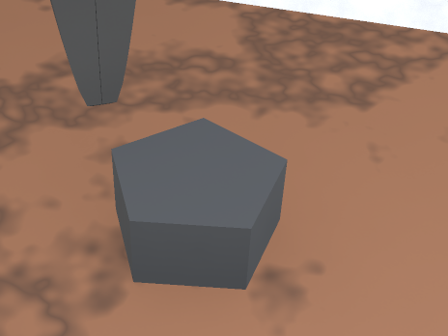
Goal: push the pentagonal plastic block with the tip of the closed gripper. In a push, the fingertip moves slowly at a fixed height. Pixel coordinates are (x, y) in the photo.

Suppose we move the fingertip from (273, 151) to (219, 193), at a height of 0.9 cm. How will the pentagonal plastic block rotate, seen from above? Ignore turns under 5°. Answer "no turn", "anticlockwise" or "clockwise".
no turn

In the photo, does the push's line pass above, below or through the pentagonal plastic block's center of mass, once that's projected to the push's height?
Through it

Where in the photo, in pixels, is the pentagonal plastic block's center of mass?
(196, 203)

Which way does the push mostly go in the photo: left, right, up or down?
left
